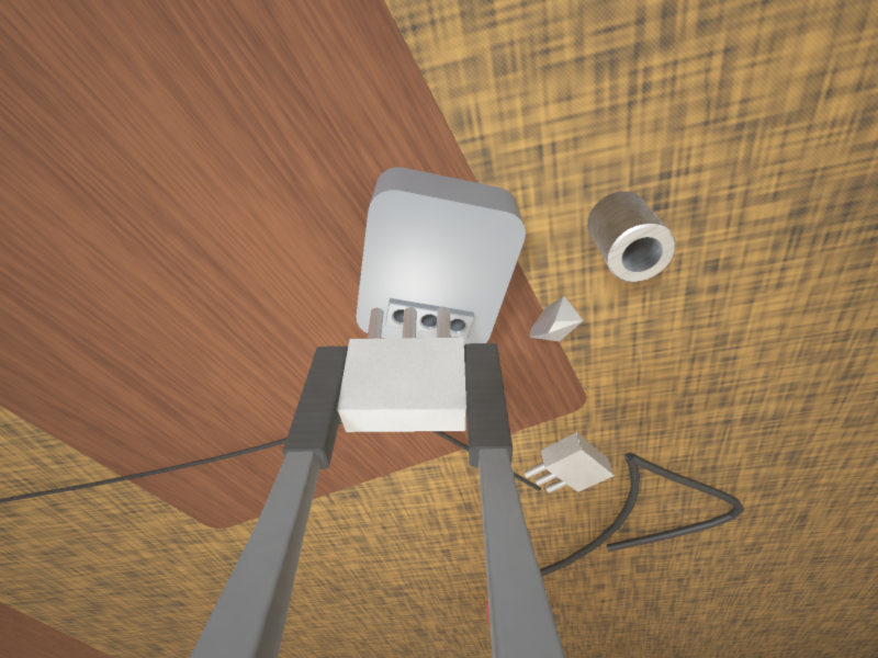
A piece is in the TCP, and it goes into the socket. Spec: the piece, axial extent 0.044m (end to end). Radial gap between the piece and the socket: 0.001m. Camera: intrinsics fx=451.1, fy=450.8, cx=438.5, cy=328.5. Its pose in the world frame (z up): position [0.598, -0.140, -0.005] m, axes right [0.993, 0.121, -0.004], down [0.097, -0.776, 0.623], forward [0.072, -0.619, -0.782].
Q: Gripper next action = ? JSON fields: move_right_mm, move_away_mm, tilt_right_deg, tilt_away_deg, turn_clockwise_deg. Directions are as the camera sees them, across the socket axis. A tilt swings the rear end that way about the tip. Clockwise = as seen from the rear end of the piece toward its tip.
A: {"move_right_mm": 7.6, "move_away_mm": 18.9, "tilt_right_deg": -1, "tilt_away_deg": -11, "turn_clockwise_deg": 13}

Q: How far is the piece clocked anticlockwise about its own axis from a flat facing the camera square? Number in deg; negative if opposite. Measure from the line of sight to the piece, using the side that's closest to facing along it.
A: 7

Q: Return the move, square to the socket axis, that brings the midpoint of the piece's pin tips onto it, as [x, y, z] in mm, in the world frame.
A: [8.5, -18.5, 0.0]

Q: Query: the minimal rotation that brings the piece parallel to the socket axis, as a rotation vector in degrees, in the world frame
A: [-11, -1, 0]

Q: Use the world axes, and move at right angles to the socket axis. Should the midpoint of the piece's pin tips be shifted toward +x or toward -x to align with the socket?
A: +x

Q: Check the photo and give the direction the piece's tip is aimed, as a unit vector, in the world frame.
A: [-0.02, 0.19, -0.98]

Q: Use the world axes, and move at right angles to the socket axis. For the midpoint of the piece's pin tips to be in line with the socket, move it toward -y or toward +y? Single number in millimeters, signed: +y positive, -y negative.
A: -19

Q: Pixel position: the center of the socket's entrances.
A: x=429, y=321

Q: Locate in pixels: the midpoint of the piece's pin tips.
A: x=410, y=311

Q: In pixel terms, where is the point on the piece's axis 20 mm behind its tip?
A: x=407, y=355

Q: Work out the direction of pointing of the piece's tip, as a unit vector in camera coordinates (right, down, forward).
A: [0.01, -0.76, 0.65]

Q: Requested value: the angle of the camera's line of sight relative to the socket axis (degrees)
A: 38 degrees

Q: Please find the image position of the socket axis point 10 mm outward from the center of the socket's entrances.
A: x=428, y=336

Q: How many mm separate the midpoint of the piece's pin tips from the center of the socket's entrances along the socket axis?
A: 19 mm

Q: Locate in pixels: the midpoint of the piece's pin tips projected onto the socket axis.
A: x=428, y=352

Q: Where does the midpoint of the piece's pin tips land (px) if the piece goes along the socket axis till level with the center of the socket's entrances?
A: x=413, y=282

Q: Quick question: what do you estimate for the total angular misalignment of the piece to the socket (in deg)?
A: 11 degrees
